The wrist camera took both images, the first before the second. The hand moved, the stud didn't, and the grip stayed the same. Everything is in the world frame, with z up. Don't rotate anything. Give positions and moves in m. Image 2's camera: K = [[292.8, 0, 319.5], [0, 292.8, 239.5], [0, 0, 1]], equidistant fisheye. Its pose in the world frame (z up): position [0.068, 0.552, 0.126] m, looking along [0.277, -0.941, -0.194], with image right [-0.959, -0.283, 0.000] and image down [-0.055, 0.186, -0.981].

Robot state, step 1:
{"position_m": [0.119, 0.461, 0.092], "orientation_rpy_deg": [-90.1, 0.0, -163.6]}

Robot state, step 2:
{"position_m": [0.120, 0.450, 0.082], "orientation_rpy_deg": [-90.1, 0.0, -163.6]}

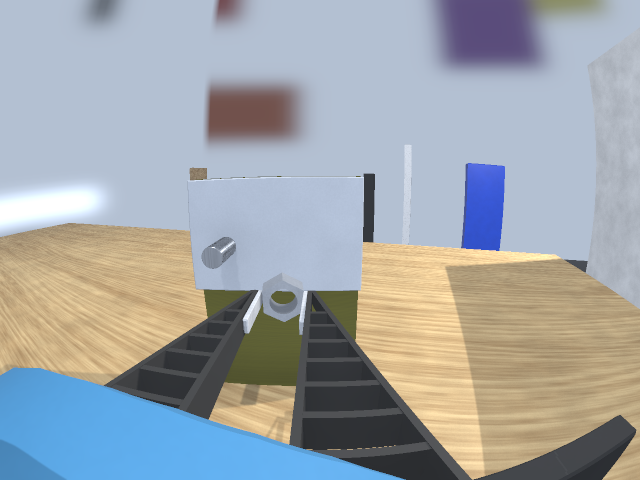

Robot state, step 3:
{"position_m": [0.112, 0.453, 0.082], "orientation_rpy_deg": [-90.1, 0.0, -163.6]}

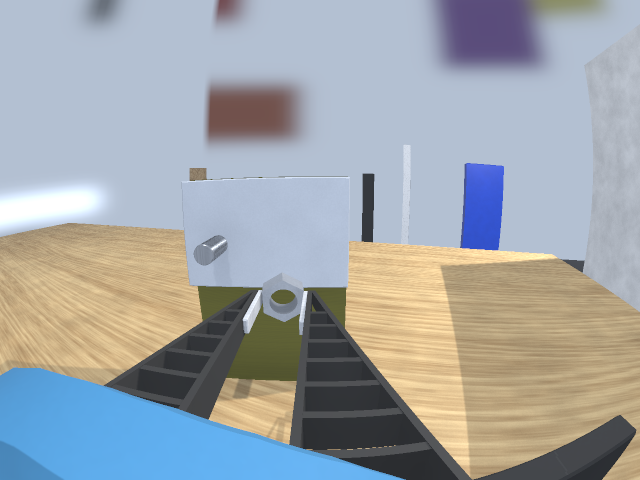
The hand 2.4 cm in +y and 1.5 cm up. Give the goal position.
[0.112, 0.477, 0.097]
